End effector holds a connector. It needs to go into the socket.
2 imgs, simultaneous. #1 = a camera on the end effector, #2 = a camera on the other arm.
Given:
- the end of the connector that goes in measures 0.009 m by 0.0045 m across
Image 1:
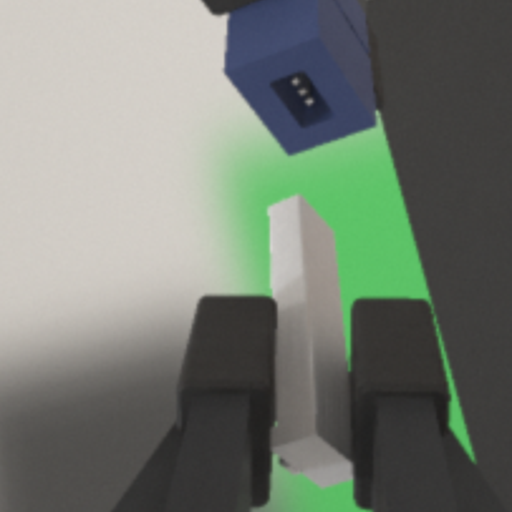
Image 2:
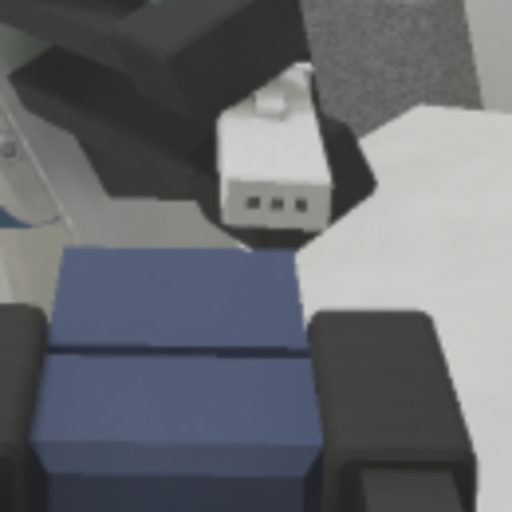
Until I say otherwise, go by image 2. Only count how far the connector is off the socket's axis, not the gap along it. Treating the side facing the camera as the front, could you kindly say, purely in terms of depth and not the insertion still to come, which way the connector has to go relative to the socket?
Toward the back
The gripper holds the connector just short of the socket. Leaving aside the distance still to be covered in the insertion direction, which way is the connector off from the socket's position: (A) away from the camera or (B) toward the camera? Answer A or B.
B
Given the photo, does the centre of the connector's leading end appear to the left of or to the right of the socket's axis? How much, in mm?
Right, 8.5 mm
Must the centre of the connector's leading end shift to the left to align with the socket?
Yes
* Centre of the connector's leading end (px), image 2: [277, 204]
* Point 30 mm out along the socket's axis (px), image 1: [307, 314]
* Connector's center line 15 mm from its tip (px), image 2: [267, 135]
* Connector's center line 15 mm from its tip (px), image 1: [309, 327]
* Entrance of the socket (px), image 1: [302, 100]
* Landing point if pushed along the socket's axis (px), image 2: [286, 274]
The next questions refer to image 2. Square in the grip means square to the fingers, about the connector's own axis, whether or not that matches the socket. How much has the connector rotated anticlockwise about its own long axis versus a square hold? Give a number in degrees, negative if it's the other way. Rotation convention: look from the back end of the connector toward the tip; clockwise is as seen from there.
+29
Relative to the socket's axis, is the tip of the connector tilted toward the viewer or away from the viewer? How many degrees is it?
Toward, 3°
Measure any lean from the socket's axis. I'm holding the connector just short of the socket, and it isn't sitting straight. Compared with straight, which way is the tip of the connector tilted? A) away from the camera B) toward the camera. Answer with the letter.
B
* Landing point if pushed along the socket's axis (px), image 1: [300, 149]
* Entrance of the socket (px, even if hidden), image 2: [177, 325]
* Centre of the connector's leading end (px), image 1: [301, 218]
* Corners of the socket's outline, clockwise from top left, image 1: [268, 82], [303, 69], [336, 117], [302, 129]
